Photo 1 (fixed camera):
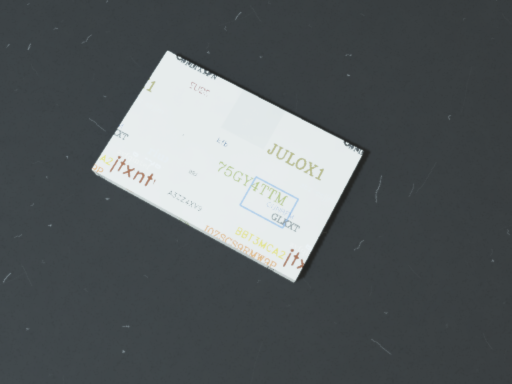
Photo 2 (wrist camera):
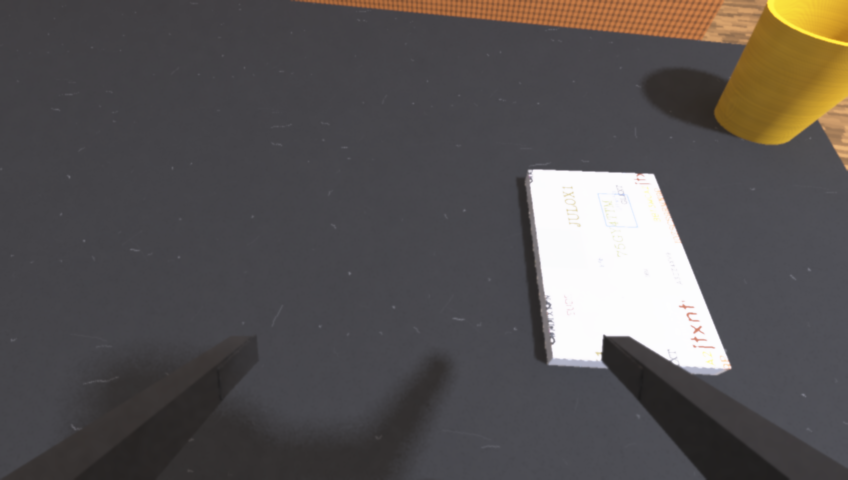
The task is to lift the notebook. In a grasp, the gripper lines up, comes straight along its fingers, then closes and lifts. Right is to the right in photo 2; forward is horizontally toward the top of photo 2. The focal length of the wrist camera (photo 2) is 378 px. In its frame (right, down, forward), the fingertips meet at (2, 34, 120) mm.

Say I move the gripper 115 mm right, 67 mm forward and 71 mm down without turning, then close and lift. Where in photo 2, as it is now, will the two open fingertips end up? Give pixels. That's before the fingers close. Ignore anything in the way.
(534, 276) and (726, 275)

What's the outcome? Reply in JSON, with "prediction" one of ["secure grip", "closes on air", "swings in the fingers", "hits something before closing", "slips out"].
{"prediction": "closes on air"}
